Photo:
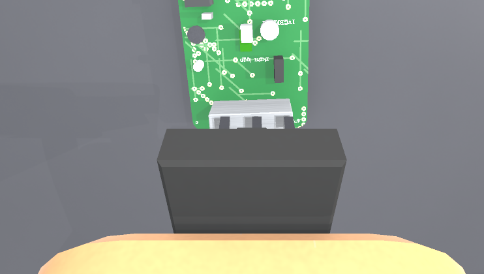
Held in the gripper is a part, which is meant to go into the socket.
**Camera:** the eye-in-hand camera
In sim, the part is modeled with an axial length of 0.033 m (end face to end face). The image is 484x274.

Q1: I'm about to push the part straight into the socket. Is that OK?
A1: No. Tilt the part's rear end 14° toward the camera, pivoting on its leading end. Turn it 3° counterclockwise, as seen from its rear end. Shift the part 2 mm left and 2 mm away from the camera. Then push it straight in.
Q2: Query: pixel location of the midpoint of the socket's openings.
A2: (250, 123)
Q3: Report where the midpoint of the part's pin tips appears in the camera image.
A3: (256, 120)
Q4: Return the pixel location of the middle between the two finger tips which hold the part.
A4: (251, 152)
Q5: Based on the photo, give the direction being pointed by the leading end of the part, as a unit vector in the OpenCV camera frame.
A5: [0.00, -0.60, 0.80]
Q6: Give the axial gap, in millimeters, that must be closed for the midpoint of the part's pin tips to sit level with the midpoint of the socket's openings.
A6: 1 mm
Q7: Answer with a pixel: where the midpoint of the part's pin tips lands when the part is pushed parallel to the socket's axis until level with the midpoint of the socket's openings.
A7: (256, 119)
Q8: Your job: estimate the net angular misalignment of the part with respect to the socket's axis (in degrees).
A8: 14°
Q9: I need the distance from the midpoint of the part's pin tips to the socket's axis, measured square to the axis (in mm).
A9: 3 mm
